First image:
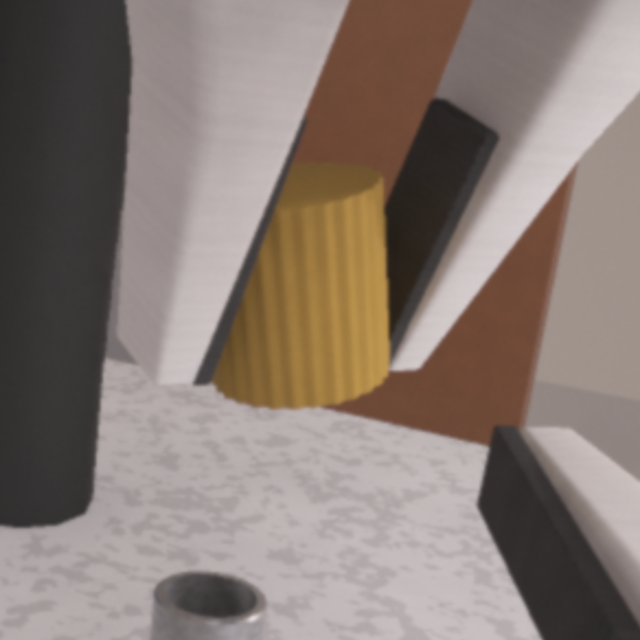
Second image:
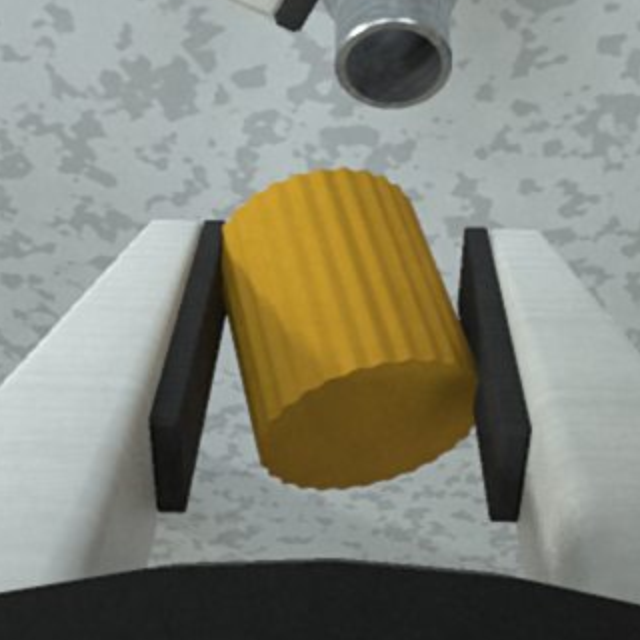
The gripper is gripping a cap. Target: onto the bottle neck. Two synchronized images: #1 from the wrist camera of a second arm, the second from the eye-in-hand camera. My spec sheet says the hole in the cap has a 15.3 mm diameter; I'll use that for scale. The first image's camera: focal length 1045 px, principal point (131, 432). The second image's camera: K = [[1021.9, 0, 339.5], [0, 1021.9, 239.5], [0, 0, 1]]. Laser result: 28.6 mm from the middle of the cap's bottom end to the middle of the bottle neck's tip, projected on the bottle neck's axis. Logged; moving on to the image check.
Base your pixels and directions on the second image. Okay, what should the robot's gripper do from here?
Tilt the cap's rear end 14° left, pivoting on its leading end. Move the cap 9 mm right and 1 mm away from the camera. Then guide it straight on.
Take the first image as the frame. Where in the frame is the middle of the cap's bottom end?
(299, 372)
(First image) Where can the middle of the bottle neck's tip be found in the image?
(210, 595)
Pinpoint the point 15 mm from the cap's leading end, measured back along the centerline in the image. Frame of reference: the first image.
(290, 251)
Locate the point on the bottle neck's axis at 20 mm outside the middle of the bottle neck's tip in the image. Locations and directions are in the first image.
(227, 444)
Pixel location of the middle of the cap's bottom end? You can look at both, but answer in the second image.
(316, 241)
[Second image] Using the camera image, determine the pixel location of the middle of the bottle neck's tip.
(393, 67)
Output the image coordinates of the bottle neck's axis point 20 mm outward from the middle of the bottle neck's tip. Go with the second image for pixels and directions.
(398, 188)
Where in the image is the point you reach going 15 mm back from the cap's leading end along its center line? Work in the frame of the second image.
(353, 360)
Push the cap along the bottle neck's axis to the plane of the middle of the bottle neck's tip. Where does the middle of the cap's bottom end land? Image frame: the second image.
(321, 59)
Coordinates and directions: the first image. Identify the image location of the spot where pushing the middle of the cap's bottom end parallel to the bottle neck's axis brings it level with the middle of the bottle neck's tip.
(271, 587)
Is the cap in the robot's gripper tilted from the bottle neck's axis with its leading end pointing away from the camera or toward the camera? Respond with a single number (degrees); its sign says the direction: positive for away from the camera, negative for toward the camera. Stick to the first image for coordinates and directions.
10
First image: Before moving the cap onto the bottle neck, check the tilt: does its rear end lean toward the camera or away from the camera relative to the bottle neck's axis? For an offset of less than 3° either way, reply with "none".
Toward
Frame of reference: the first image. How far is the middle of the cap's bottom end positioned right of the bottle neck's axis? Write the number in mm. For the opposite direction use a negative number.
8
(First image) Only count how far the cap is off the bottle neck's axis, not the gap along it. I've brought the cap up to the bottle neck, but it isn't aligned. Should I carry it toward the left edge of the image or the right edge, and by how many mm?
The left edge, 8 mm
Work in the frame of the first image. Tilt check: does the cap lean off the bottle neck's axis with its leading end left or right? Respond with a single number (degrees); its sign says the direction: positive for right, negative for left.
11
